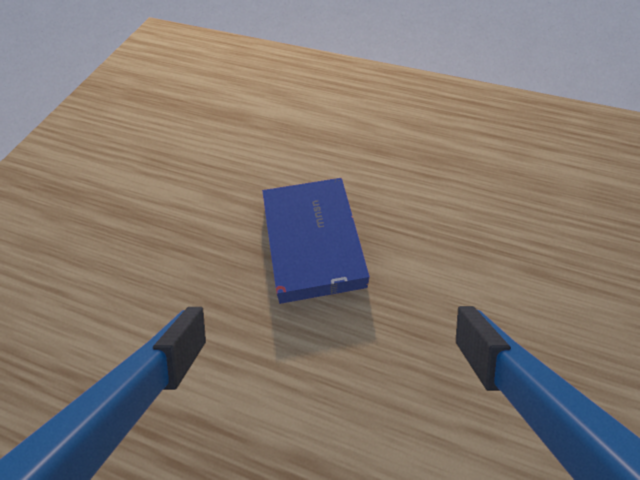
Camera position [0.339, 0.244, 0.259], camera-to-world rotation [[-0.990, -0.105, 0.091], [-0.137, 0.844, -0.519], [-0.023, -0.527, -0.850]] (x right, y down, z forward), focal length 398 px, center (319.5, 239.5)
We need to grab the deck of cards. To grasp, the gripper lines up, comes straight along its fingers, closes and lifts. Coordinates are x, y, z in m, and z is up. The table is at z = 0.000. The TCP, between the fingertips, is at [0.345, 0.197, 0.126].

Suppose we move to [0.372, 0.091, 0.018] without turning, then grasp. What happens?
It's held firmly, and lifts cleanly.

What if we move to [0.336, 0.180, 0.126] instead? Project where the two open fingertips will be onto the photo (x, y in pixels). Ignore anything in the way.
[241, 285] and [479, 284]

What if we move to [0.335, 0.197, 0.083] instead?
[253, 361] and [452, 362]
